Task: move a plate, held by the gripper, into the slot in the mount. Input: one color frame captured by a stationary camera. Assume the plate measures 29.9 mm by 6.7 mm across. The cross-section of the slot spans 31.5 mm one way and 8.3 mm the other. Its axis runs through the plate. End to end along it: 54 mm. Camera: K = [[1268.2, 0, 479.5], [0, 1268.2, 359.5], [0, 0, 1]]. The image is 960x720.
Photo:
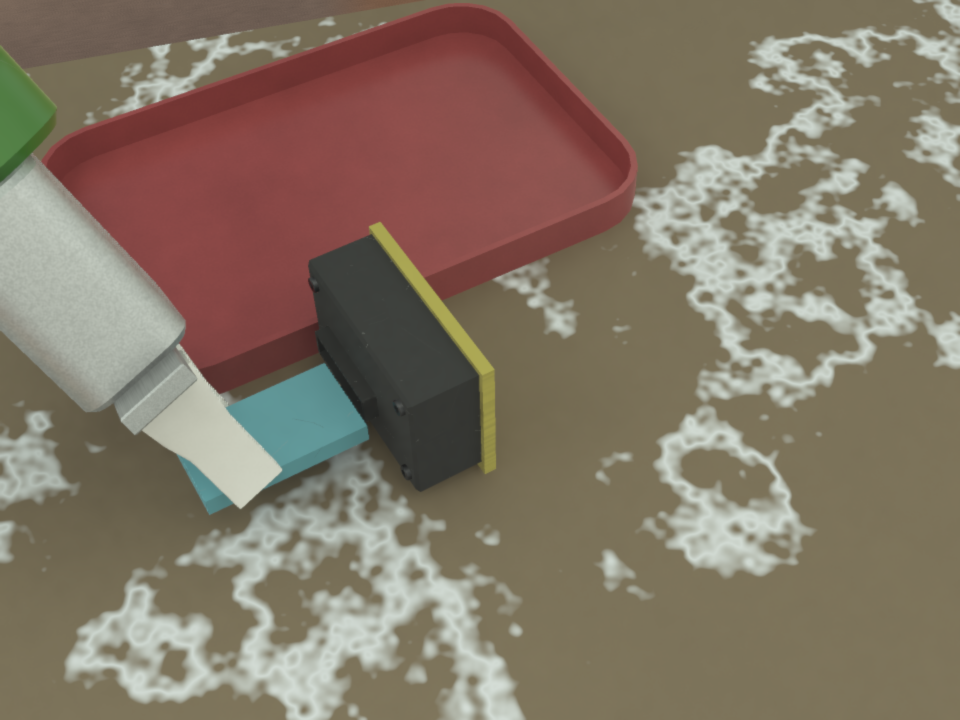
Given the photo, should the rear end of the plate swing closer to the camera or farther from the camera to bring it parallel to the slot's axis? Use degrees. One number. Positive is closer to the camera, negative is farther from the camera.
0

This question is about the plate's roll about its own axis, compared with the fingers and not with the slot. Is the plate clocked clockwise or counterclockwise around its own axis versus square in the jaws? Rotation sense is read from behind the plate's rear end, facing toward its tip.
clockwise

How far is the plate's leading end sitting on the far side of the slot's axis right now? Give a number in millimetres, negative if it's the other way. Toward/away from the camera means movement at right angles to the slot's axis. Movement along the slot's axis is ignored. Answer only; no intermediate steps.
-5.6

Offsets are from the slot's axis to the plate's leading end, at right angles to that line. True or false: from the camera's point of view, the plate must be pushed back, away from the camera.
True

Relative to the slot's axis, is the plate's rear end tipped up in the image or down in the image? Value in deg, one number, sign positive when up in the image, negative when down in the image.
0

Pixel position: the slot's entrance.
[339, 376]

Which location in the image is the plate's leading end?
[346, 400]

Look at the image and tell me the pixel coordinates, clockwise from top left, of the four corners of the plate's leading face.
[324, 362], [367, 425], [369, 438], [327, 376]

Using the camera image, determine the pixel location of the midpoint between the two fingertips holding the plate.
[245, 466]

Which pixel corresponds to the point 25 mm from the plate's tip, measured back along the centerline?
[274, 433]

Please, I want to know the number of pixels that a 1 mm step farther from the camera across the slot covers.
0.7

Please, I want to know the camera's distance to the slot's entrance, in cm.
40.9 cm

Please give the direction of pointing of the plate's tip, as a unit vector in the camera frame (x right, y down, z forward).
[0.86, -0.40, 0.31]

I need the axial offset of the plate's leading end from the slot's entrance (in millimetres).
2.4

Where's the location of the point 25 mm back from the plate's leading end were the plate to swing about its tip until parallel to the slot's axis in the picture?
[274, 433]

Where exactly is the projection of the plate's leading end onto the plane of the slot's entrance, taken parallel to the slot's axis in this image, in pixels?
[353, 397]
